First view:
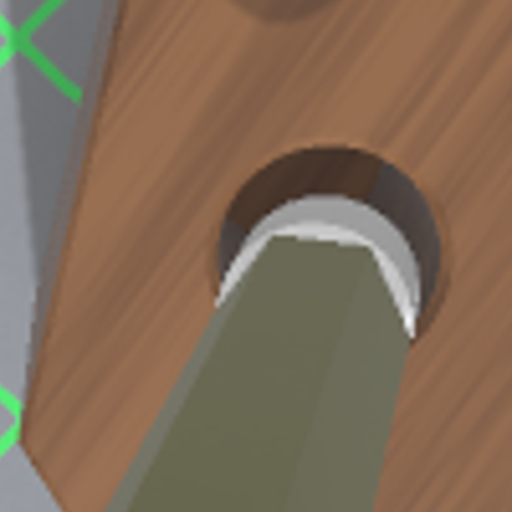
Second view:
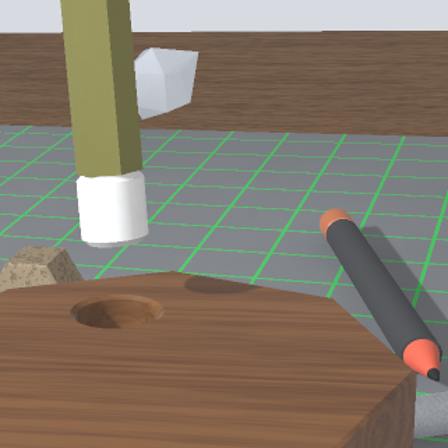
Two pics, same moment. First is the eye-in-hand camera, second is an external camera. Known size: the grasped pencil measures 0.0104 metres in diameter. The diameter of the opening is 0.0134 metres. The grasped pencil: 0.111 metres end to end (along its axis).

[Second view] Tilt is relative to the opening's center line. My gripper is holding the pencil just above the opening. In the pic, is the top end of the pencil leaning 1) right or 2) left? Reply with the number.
2
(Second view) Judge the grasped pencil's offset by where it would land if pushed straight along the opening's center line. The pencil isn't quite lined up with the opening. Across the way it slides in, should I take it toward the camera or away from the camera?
toward
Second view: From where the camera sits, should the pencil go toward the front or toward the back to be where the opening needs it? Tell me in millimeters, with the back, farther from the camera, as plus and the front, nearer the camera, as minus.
-1 mm
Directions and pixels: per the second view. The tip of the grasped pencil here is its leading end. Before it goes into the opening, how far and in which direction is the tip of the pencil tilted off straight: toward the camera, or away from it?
8° toward the camera
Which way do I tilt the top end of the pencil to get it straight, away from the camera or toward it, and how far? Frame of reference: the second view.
Toward the camera, 8 degrees
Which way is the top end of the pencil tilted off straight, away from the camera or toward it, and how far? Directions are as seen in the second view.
Away from the camera, 8 degrees
